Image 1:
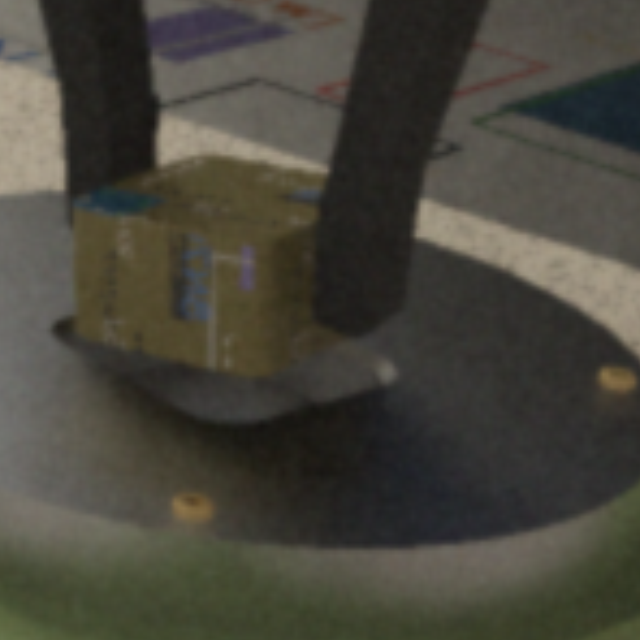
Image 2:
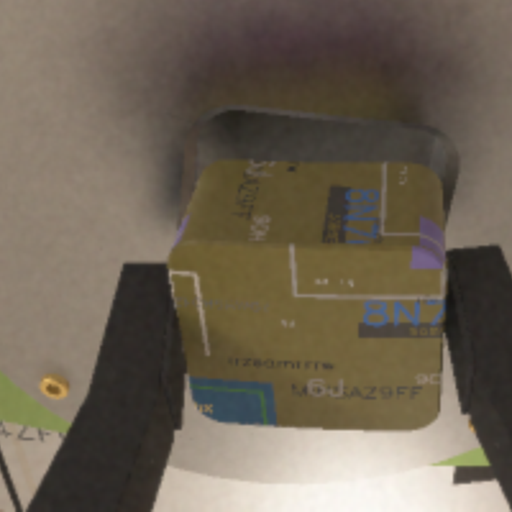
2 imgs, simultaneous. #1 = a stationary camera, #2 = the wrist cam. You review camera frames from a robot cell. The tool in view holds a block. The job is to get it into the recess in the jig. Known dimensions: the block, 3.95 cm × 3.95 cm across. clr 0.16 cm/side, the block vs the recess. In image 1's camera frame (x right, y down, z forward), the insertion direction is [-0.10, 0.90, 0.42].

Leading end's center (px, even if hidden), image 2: (323, 257)
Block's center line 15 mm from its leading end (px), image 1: (229, 239)
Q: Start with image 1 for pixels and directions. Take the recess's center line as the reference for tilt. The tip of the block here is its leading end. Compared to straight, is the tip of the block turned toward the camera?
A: Yes
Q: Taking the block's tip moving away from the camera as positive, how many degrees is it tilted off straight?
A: -3°
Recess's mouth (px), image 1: (223, 350)
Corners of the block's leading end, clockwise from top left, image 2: (199, 159), (440, 163), (434, 339), (222, 332)
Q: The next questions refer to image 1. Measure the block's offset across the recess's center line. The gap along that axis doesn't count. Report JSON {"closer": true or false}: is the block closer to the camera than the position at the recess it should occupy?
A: {"closer": true}
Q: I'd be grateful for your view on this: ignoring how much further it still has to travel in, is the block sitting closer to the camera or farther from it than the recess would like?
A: closer
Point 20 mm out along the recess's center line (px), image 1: (239, 239)
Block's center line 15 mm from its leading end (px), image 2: (314, 314)
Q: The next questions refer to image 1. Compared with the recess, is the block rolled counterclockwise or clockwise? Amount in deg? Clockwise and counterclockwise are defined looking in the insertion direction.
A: 10° counterclockwise
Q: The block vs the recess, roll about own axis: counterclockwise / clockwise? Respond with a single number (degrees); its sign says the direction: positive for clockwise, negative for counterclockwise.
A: -10
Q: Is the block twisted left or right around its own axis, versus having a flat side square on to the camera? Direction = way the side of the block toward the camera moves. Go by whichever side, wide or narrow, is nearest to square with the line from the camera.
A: Left
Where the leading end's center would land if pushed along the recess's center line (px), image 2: (321, 239)
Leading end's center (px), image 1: (228, 325)
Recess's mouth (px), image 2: (312, 231)
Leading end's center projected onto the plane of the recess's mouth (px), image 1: (224, 355)
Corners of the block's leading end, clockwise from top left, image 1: (66, 334), (202, 275), (390, 317), (258, 381)
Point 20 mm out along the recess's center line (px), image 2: (316, 302)
